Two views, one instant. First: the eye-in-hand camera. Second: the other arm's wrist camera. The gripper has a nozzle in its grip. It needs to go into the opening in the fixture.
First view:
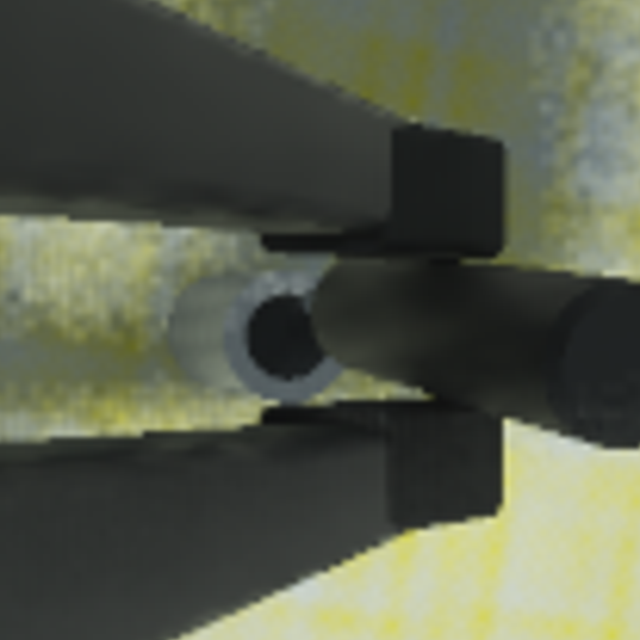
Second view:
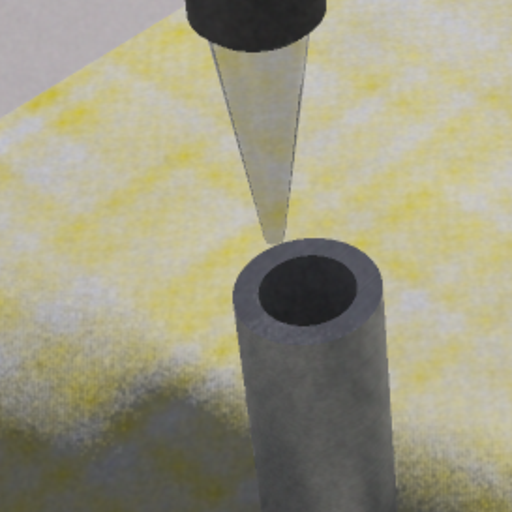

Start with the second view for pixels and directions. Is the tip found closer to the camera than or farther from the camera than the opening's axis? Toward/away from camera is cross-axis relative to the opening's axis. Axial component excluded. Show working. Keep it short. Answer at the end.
The second view: tip at [274, 238], opening at [307, 290]
The first view: tip at [308, 299], opening at [288, 336]
Let g be the gap along the axis, d the offset away from the second view's camera, and s the offset to the right in the second view
s ≈ -2.4 mm
In the second view it looks 4.7 mm out along the axis: 0.71 g + 0.71 d + 0.01 s = 4.7
In the first view it looks -3.8 mm across the axis (down is positive): 0.71 d + 0.71 s = -3.8
Solving: g = 9.6 mm, d = -3.0 mm
Final answer: closer

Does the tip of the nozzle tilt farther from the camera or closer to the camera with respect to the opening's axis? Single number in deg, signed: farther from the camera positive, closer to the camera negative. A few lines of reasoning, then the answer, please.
If it were straight, the nozzle would be seen about 47° from end-on
It's seen about 49° from end-on
Its tail end leans 49 - 47 = 2° farther from the camera, so its tip points closer to the camera
Final answer: -2

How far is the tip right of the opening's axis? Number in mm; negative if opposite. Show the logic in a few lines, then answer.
Tip at [274, 238], opening at [307, 290]
Gap along the axis ≈ 9.6 mm
Pushed straight in, it lands at [283, 317]
Its miss has a component of 27.2 px left
Scale that way ≈ 11.39 px/mm
Offset = 27.2 / 11.39 = 2.4 mm
Final answer: -2.4

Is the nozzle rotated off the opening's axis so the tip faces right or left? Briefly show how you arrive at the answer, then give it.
Tip at [274, 238]
20 mm back along its center line: [259, 47]
If it were straight, that would be at [253, 53]
The difference has a component of 6.8 px right
At about 12.91 px/mm, that's 6.8 / 12.91 = 0.5 mm
Its tail end leans asin(0.5 / 20) = 1° that way, so its tip points left
Final answer: left

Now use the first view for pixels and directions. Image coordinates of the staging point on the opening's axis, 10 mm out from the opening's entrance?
[310, 338]

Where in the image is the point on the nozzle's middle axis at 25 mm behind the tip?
[374, 313]

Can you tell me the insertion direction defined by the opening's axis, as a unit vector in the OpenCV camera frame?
[-0.24, -0.13, 0.96]

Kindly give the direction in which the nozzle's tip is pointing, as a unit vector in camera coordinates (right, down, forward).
[-0.24, -0.18, 0.95]

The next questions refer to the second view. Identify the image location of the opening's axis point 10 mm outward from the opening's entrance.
[299, 207]

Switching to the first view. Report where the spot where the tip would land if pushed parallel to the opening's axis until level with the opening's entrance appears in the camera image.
[287, 298]

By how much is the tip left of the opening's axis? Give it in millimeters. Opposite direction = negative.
0.1

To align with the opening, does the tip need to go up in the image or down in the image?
down

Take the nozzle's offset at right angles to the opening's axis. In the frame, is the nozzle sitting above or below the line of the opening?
Above

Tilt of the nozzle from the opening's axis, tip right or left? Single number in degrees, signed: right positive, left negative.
0
